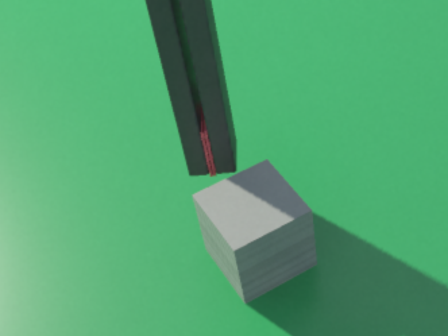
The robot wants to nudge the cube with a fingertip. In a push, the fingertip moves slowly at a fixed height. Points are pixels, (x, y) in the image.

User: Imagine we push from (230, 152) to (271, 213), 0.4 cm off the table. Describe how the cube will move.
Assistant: It slides, and turns clockwise by about 30° (seen from above).
